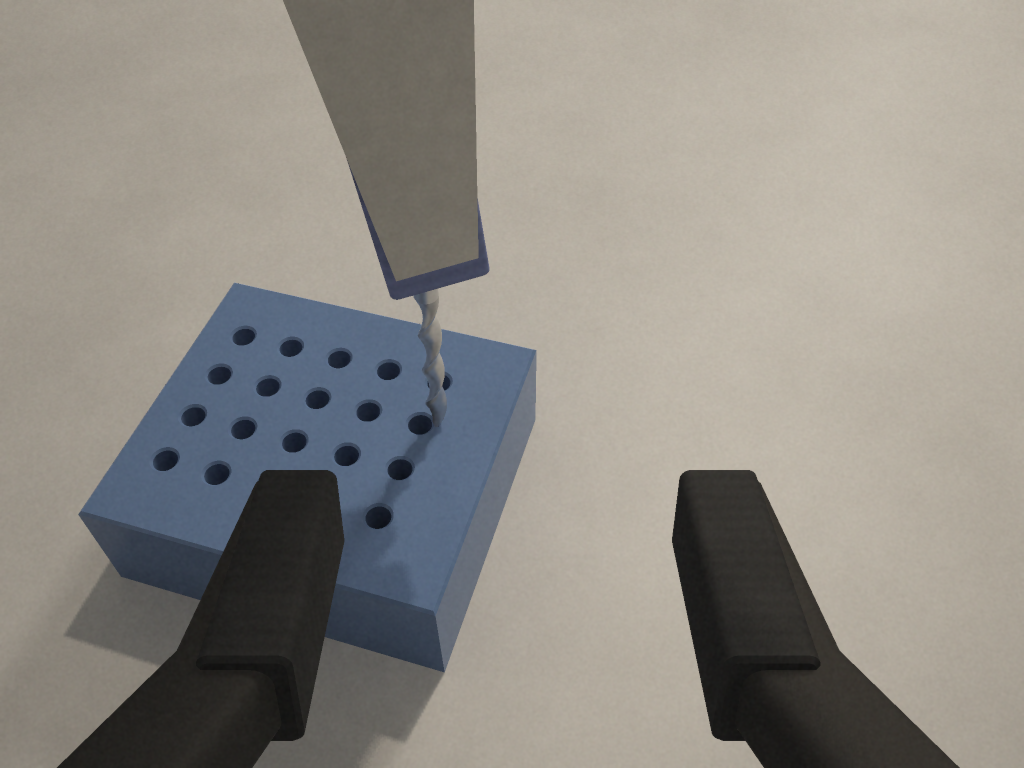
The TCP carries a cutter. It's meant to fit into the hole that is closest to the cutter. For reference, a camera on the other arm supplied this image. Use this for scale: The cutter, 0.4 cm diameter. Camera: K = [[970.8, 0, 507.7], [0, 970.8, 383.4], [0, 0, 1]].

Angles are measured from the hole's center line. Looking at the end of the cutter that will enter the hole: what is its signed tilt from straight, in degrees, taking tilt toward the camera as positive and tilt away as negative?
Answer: -4°
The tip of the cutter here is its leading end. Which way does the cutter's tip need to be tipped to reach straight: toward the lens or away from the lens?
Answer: Toward the lens, by 4°.
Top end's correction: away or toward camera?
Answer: away
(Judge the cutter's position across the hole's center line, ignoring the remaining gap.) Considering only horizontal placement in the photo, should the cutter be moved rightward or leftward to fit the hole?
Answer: It should be moved leftward.
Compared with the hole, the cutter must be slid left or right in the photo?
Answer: Left
